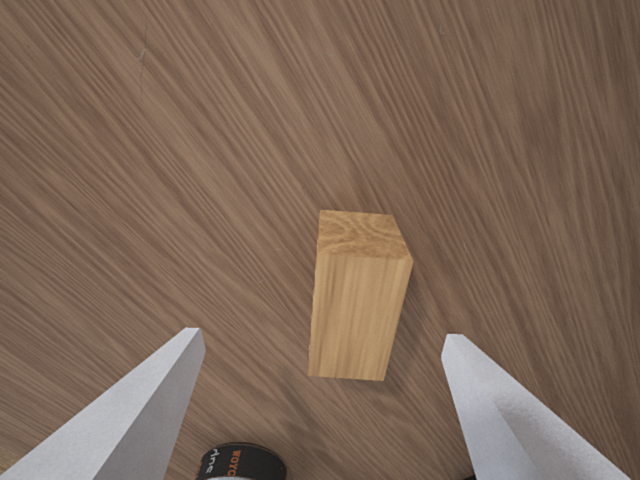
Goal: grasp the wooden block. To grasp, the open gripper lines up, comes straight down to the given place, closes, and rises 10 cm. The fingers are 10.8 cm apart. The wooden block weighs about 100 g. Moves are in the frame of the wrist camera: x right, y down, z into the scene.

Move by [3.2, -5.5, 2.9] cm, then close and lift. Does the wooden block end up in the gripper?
Yes

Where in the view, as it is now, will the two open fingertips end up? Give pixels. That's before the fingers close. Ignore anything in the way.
[282, 221] and [482, 225]

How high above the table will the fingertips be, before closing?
1.5 cm

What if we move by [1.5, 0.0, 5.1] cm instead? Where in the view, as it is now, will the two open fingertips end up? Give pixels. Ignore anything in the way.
[258, 313] and [436, 317]
